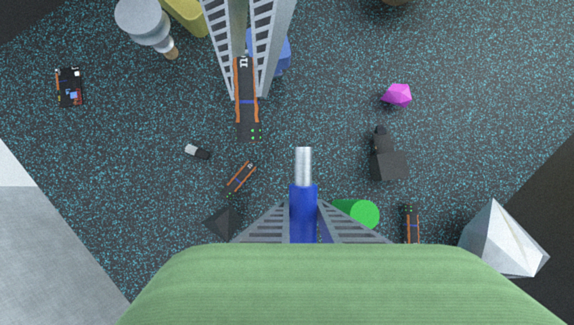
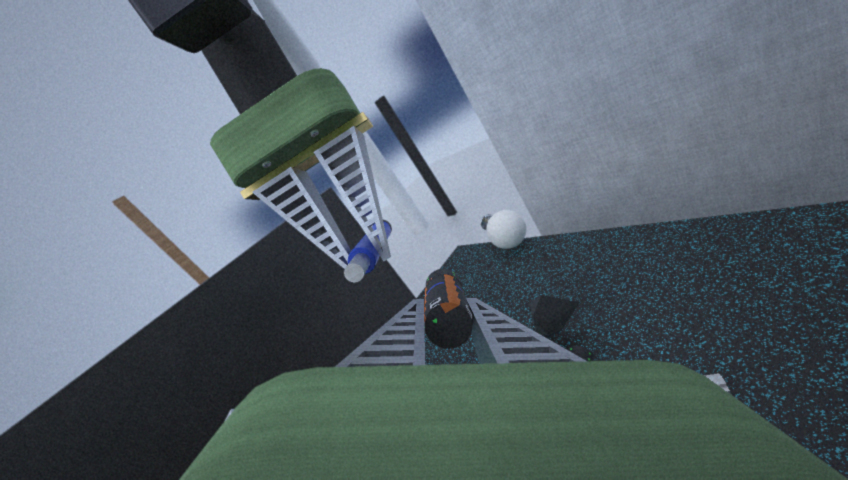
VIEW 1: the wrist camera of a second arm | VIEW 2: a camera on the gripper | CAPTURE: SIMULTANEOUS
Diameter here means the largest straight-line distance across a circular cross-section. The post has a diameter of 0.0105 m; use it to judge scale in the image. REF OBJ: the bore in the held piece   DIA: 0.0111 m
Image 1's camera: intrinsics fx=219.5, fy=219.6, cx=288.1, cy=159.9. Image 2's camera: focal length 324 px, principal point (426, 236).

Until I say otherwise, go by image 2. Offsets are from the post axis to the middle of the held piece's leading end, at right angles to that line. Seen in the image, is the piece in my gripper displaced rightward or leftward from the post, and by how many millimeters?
Rightward, 47.7 mm
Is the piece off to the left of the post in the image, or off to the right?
It's off to the right.
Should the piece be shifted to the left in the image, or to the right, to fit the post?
It should be shifted to the left.
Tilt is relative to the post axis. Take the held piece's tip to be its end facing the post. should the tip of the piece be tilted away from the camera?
no
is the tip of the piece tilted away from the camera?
yes
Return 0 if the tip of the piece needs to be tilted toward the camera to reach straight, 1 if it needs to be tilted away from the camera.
0
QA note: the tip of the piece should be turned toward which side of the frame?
Left
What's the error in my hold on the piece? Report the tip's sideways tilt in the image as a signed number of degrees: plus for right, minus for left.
3°
